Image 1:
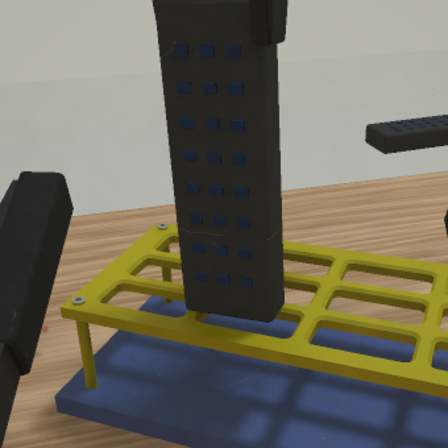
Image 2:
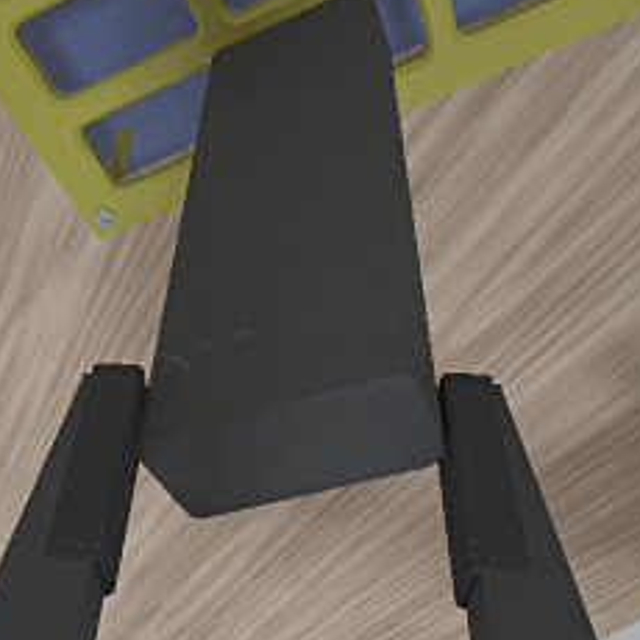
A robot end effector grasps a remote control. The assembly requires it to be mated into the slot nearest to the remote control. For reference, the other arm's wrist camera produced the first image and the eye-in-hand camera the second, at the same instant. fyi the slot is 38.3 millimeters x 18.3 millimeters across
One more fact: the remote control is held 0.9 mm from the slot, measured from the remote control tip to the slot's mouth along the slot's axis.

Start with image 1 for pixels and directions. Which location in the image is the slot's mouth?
[249, 316]
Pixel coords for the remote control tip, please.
[235, 306]
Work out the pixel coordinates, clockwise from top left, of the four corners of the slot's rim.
[214, 296], [302, 313], [288, 337], [195, 319]
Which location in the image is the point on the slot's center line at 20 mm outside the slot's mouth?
[248, 271]
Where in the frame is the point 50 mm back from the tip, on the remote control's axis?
[227, 189]
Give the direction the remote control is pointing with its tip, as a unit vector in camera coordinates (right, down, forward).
[0.05, 0.89, 0.44]
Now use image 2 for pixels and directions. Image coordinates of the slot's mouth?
[337, 54]
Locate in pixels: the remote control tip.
[300, 55]
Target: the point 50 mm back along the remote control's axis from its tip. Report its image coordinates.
[297, 177]
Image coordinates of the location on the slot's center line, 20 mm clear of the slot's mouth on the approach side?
[342, 96]
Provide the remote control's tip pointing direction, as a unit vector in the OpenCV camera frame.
[0.04, -0.78, 0.63]
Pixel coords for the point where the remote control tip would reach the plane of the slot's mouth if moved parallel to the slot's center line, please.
[300, 54]
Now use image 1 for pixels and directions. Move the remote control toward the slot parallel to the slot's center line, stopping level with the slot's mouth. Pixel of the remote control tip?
[235, 308]
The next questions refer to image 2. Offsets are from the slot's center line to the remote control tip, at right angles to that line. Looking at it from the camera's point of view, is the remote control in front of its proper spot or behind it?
front
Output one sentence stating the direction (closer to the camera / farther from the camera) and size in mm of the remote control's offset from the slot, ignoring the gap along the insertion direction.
The remote control is 1.3 mm closer to the camera.
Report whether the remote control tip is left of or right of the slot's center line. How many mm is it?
left, 8.1 mm
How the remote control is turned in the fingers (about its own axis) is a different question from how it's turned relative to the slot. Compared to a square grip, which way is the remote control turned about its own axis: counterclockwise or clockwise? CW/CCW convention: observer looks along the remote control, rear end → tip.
counterclockwise
